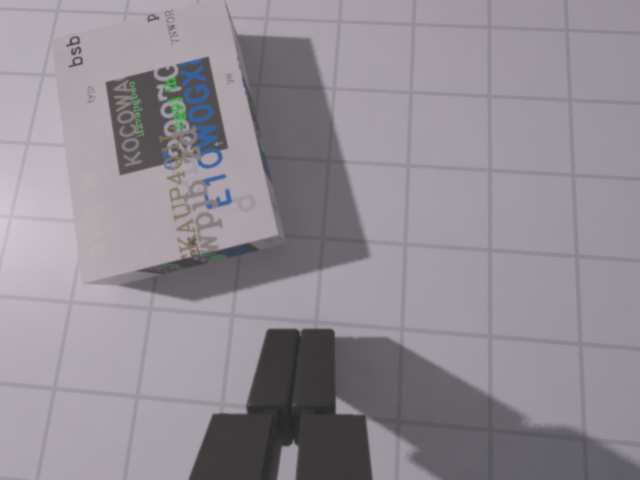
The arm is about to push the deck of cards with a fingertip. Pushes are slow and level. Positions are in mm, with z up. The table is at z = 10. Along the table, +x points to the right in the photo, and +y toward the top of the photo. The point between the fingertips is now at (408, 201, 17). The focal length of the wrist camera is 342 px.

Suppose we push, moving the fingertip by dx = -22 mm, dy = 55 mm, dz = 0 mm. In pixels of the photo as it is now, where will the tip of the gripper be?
(237, 179)

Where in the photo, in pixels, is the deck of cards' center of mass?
(169, 142)

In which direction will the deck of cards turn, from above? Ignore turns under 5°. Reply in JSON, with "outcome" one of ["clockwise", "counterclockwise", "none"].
{"outcome": "counterclockwise"}
